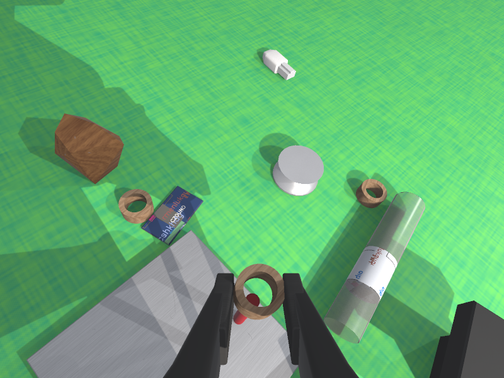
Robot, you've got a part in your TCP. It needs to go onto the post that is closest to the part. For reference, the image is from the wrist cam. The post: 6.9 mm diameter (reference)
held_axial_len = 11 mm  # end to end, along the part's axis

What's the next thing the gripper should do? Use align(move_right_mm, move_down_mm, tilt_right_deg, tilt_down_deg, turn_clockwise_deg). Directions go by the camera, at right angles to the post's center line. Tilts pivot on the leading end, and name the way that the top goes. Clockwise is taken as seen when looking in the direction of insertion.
align(-1.6, 2.6, 0, 0, 0)
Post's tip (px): (252, 300)
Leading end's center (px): (256, 294)
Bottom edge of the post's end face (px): (252, 306)
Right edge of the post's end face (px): (258, 300)
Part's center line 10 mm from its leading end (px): (260, 289)
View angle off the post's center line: 14°
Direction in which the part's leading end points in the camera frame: [-0.16, 0.50, 0.85]
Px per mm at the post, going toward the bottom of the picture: 2.3
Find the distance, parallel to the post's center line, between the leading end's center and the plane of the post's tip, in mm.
Unclear when looking along the axis: probably 0 to 10 mm. A side view would help.
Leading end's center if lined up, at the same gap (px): (253, 300)
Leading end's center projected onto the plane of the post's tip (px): (256, 294)
